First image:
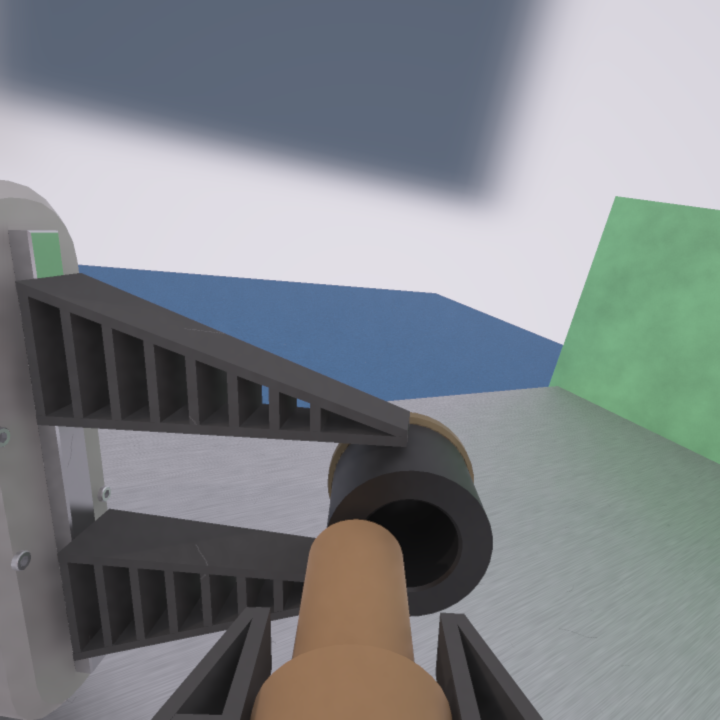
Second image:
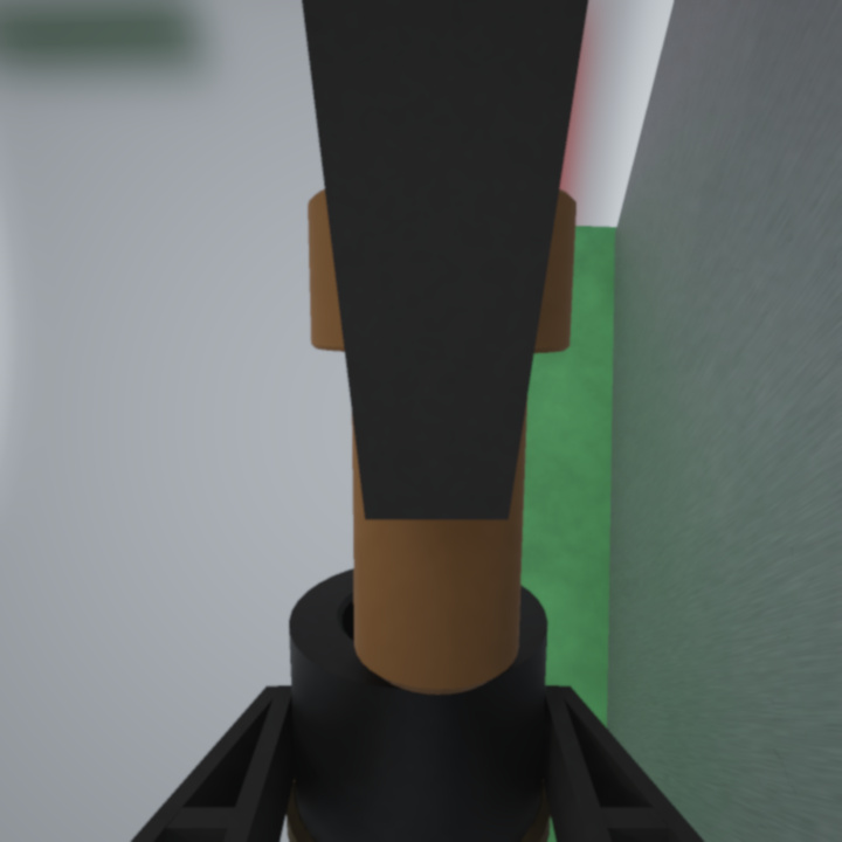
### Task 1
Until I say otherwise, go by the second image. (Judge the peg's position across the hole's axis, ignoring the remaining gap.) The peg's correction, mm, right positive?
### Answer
-2 mm

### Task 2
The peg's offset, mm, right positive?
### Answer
2 mm

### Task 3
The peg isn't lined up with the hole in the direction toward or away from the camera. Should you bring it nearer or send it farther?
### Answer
Farther

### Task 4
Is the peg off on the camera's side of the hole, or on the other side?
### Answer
the camera's side

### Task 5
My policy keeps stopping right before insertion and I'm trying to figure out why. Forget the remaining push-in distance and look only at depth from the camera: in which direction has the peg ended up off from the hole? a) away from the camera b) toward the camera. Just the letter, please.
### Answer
b
